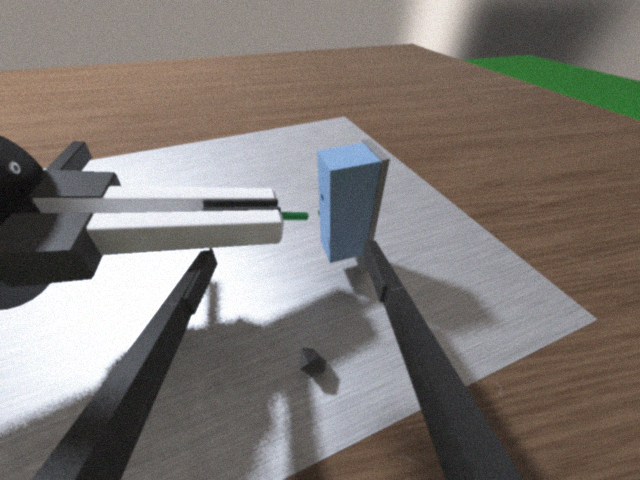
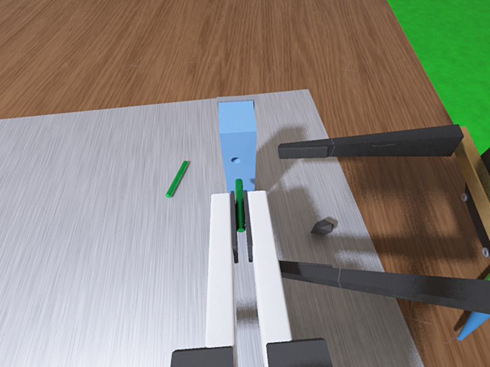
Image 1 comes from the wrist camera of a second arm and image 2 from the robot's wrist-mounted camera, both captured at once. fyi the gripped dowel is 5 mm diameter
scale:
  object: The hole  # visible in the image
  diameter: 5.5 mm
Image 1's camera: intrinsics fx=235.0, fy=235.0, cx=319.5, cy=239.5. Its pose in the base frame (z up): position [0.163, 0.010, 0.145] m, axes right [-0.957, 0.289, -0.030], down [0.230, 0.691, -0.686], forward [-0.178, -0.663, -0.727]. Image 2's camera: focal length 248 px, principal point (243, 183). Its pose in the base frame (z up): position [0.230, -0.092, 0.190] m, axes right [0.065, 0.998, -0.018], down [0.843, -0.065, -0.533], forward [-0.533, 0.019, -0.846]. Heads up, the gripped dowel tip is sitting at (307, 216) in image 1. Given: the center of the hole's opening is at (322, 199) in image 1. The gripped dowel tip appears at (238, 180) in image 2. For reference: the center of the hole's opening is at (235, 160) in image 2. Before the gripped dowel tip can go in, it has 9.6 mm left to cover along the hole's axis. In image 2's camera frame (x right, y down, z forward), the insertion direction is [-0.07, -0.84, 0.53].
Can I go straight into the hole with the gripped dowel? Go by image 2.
No. Tilt the gripped dowel's back end 15.5° away from the viewer, pivoting on its leading end. Move the gripped dowel 1.1 mm to the left and 9.1 mm toward the viewer. Then slide it straight in.
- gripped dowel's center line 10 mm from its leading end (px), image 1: (291, 216)
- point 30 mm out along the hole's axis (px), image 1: (269, 210)
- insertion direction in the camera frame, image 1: [0.96, -0.23, 0.18]
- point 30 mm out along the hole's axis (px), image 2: (238, 201)
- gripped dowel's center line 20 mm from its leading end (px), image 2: (239, 203)
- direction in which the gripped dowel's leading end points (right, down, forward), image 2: [-0.04, -0.67, 0.74]
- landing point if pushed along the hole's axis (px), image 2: (238, 168)
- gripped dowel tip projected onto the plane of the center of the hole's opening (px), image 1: (323, 212)
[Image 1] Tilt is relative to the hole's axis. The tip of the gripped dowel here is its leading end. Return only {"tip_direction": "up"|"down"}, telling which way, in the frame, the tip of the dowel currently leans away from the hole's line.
{"tip_direction": "down"}
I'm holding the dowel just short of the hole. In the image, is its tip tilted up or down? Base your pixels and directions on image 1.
Down
